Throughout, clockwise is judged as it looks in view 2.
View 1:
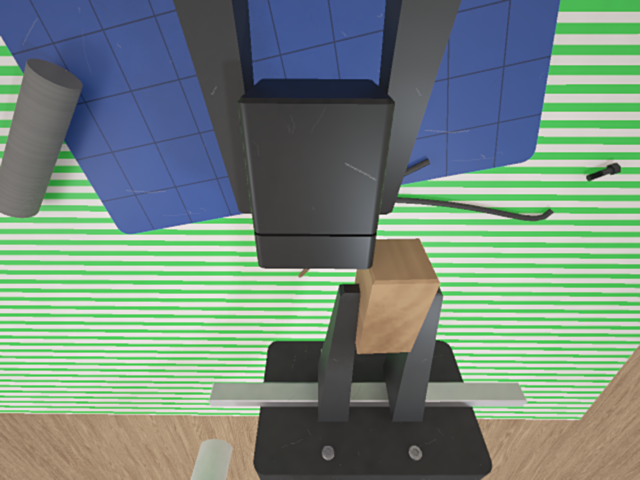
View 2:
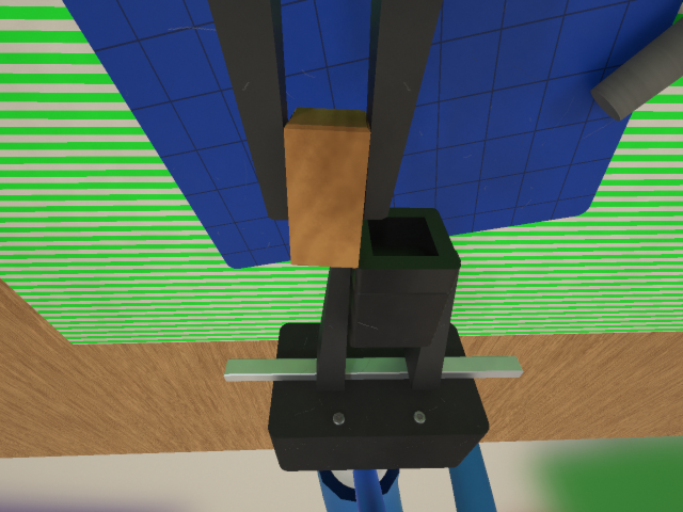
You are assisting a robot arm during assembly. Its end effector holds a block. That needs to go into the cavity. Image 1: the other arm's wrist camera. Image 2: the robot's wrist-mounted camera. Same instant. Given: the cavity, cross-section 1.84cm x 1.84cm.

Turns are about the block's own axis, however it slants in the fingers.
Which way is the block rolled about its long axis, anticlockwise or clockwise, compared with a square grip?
clockwise
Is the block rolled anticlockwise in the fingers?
no
